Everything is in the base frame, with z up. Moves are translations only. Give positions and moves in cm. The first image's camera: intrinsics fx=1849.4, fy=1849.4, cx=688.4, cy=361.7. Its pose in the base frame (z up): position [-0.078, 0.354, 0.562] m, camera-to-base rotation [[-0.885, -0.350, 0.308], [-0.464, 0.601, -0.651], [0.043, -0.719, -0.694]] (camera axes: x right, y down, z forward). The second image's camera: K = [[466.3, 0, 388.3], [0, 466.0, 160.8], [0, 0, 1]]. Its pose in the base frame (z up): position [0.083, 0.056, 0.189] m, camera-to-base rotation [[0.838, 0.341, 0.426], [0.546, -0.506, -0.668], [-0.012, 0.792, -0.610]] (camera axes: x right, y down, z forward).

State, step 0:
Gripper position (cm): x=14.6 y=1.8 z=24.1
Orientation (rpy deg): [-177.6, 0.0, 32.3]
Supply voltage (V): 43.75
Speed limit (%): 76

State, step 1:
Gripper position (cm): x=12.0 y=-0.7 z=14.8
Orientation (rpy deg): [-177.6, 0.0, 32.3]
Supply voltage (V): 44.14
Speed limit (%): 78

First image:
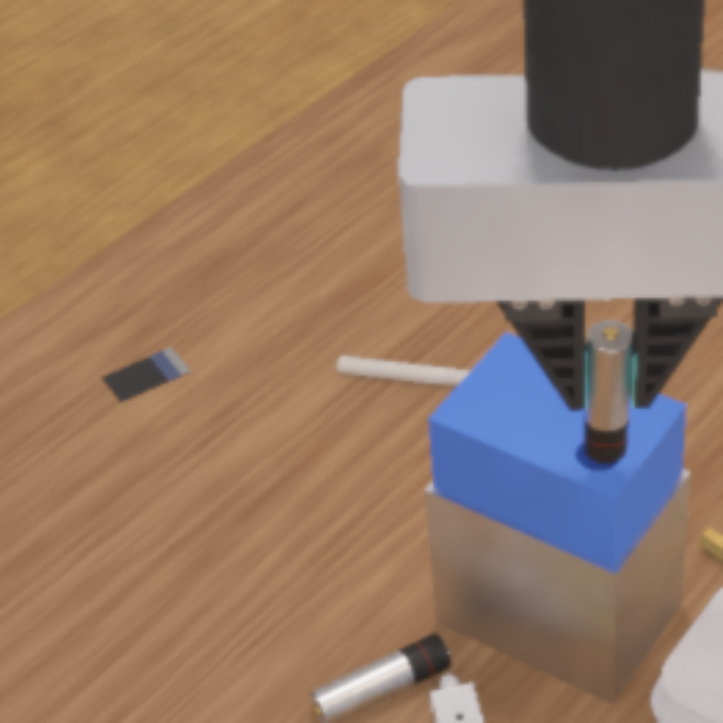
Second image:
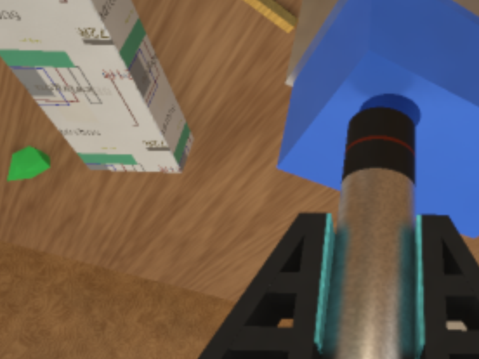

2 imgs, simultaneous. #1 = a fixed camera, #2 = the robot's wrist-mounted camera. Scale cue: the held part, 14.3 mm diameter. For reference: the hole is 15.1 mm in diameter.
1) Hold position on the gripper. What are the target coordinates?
x=12.0 y=-0.7 z=14.8
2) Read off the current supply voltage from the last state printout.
44.14 V
